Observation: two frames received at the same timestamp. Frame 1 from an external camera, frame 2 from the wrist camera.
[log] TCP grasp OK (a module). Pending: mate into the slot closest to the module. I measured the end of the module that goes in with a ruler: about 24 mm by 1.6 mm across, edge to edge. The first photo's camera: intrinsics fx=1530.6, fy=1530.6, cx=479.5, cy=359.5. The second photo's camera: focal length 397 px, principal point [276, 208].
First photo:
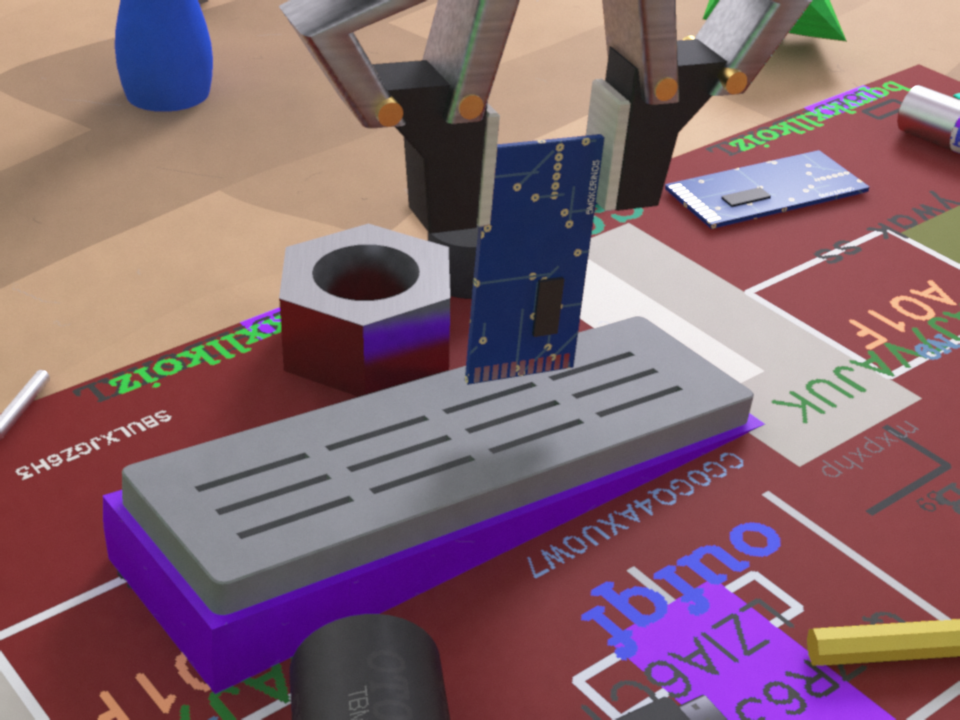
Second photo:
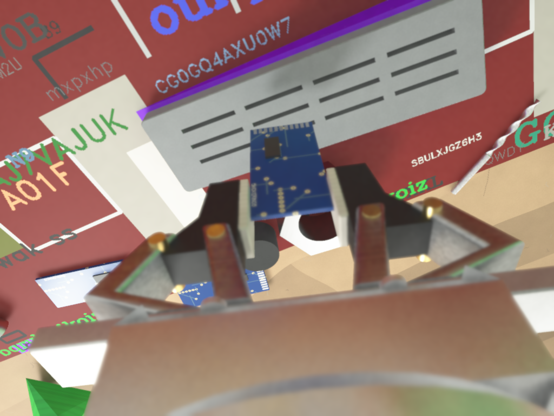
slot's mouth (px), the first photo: [513, 416]
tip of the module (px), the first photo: [519, 374]
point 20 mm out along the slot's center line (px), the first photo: [525, 334]
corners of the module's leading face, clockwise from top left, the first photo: [464, 381], [570, 364], [573, 368], [467, 385]
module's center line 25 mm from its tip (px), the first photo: [531, 269]
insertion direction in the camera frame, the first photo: [-0.11, 0.85, 0.52]
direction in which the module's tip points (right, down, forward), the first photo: [-0.08, 0.84, 0.54]
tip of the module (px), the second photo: [281, 127]
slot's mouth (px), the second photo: [280, 115]
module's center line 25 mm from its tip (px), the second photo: [285, 162]
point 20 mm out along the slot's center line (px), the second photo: [281, 140]
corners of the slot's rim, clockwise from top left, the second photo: [252, 123], [307, 102], [309, 107], [253, 127]
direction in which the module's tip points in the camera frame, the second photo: [-0.05, -0.63, 0.78]
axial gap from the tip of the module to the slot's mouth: 10 mm
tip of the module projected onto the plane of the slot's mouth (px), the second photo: [280, 115]
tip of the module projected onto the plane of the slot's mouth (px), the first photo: [513, 416]

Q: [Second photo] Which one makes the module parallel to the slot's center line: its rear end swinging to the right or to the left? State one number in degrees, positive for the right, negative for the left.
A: -2

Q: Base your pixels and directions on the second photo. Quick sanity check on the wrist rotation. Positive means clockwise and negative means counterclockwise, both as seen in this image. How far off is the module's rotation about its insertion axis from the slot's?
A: 14°

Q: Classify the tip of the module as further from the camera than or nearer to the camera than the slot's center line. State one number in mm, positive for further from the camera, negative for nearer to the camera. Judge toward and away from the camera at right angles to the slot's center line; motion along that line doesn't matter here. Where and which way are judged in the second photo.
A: 0

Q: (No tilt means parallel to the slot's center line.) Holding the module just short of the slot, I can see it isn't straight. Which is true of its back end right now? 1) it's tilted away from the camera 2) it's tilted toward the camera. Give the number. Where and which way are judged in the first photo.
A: 2

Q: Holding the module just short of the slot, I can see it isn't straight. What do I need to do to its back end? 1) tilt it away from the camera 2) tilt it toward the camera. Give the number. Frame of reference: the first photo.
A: 1
